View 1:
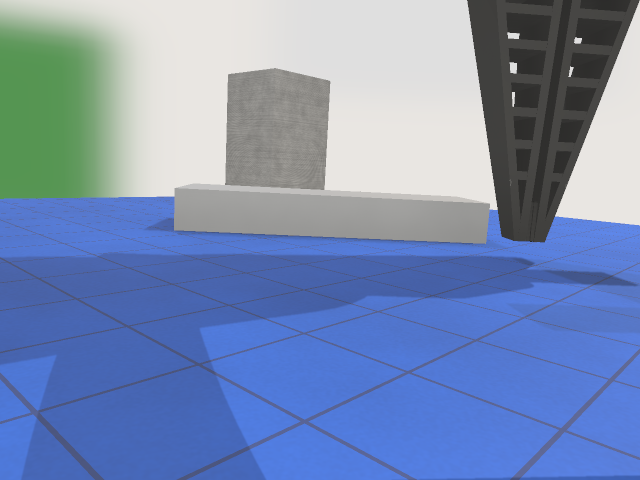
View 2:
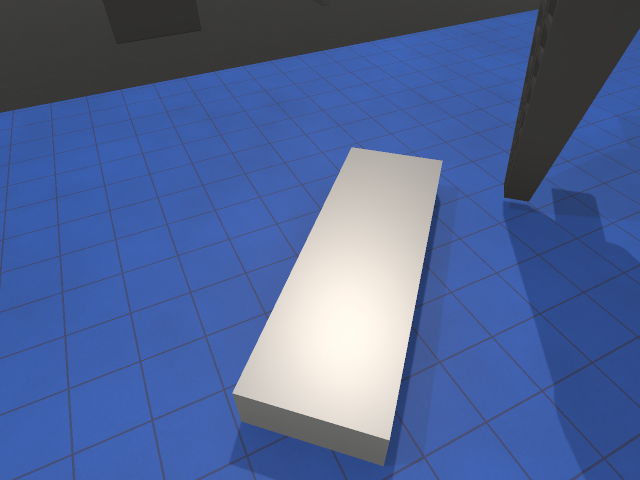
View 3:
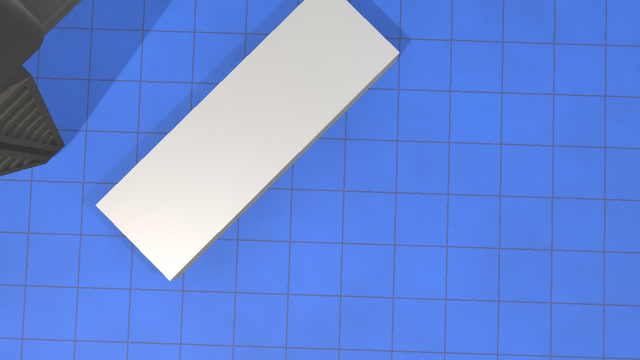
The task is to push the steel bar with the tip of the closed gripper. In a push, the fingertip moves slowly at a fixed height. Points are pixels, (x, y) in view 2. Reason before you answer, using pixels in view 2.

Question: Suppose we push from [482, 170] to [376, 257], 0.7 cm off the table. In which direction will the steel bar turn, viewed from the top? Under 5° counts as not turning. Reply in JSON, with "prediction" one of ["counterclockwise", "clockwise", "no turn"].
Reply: Center of mass: [363, 263]
Looking along the push, its line passes 0.1 cm left of the center of mass.
The fingertip meets that side 63° from head-on, so it slides along it, and the force ends up right of the center of mass.
That turns it counterclockwise.
Answer: {"prediction": "counterclockwise"}
